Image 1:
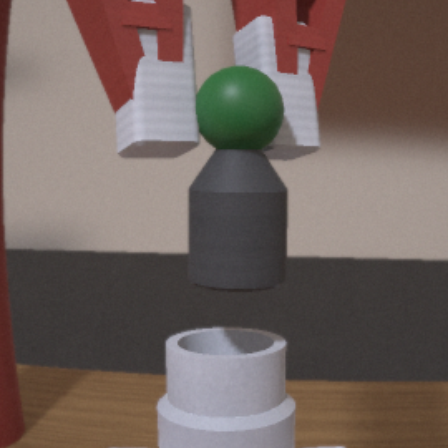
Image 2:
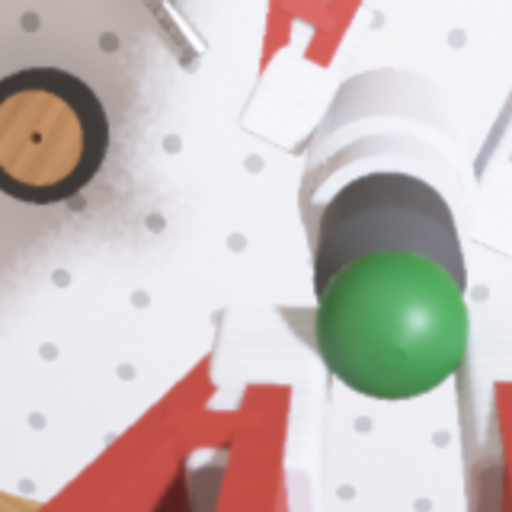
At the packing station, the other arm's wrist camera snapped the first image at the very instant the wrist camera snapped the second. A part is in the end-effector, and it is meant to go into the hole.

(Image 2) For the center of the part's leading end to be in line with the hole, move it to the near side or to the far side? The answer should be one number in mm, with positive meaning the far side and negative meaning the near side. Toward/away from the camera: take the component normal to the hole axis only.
3.3

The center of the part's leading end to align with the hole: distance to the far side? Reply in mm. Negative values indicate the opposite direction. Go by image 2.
3.3

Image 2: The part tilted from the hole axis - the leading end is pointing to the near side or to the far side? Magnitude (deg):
far side, 3.5°

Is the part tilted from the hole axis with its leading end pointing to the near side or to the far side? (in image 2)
far side
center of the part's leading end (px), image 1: (237, 281)
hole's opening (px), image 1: (225, 341)
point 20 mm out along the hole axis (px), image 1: (224, 196)
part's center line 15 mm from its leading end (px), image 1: (238, 166)
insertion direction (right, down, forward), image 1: [0.00, 0.99, 0.11]
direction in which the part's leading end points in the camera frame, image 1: [-0.01, 0.99, 0.17]
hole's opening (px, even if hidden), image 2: (387, 232)
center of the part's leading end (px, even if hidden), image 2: (387, 235)
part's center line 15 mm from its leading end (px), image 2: (390, 292)
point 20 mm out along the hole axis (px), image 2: (388, 317)
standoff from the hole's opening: 9.0 mm
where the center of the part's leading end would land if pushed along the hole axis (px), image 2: (387, 202)
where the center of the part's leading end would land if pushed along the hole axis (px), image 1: (237, 347)

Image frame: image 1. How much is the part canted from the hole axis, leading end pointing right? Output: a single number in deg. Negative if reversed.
-0.9
